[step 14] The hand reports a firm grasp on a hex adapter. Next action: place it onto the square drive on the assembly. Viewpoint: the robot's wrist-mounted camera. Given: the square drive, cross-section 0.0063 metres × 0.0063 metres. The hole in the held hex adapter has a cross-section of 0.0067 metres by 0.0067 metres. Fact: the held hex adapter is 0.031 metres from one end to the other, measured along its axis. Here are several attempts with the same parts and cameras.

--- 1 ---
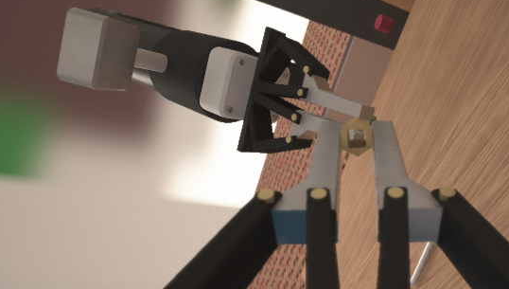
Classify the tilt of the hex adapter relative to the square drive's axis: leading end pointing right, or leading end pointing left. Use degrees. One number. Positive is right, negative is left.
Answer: -5

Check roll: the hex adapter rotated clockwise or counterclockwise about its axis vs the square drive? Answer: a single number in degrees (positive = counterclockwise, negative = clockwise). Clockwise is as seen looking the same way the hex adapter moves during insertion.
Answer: 18

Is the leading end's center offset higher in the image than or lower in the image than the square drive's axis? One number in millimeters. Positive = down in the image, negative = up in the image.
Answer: 2

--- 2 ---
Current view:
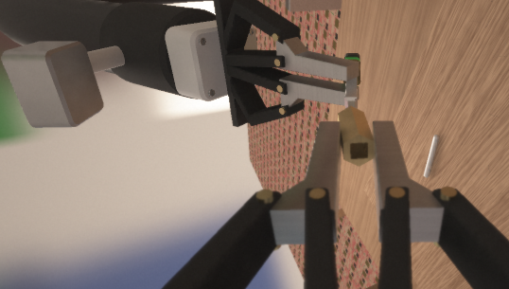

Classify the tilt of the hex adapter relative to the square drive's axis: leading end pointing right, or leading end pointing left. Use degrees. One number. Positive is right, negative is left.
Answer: -6

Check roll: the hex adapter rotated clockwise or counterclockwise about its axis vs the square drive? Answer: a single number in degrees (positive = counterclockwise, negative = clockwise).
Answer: 0

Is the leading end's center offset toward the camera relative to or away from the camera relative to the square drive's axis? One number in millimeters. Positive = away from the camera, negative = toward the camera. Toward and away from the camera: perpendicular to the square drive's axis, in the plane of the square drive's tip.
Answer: 0

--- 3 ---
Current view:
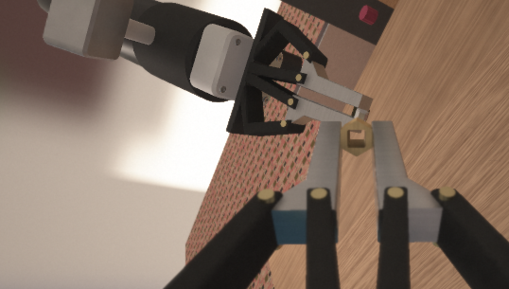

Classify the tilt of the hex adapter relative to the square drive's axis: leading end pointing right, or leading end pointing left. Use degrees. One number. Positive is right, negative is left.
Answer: 1

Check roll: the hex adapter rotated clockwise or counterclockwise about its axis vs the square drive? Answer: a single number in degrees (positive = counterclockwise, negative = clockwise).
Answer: 19

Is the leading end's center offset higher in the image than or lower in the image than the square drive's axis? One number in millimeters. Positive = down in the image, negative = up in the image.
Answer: 6

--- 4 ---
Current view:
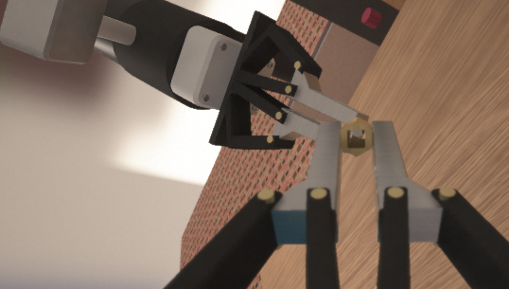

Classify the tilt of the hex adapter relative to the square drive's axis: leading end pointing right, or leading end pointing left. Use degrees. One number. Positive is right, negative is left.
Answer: 1

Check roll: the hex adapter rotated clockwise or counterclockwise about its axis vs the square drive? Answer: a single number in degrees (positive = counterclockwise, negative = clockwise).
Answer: 21

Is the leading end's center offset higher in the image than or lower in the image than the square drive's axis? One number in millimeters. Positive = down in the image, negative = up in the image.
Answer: -4

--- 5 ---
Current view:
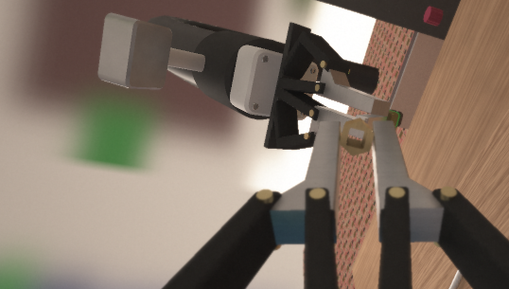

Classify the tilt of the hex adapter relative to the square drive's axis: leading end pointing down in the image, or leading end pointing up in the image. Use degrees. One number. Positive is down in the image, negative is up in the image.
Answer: -4

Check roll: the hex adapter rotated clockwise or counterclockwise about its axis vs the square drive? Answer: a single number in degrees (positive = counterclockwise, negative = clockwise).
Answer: 0

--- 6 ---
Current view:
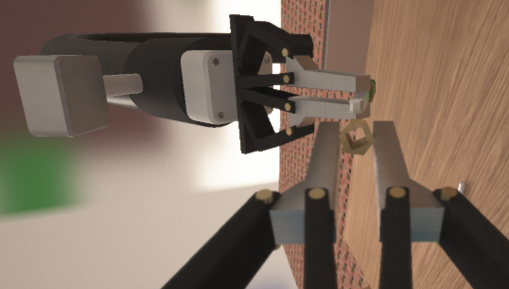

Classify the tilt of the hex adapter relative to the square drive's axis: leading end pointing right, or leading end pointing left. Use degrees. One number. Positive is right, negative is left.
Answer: -5

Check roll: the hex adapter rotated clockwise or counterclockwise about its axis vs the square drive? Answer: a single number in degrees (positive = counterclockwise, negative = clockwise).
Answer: 22

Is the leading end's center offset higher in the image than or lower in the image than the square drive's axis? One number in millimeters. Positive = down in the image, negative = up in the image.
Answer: 11

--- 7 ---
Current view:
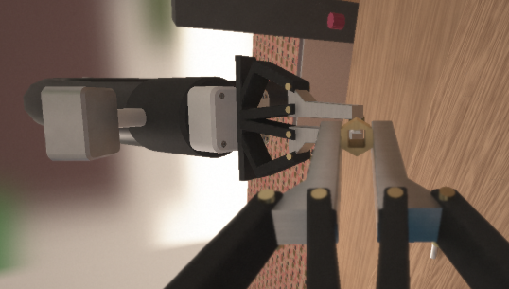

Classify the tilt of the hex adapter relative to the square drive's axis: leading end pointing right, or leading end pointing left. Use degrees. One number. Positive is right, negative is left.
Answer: 0

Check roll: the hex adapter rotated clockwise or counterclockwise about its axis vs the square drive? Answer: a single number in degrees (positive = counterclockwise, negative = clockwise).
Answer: 0

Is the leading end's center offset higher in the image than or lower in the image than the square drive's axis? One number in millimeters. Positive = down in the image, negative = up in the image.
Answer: 0

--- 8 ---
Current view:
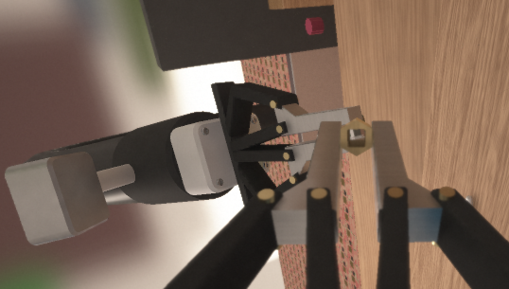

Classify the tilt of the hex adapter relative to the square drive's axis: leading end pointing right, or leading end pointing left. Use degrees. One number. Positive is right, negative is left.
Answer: 1

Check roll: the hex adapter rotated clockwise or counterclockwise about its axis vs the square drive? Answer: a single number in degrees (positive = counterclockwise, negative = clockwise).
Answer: -13

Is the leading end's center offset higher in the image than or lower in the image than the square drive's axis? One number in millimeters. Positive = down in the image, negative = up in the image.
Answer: 0
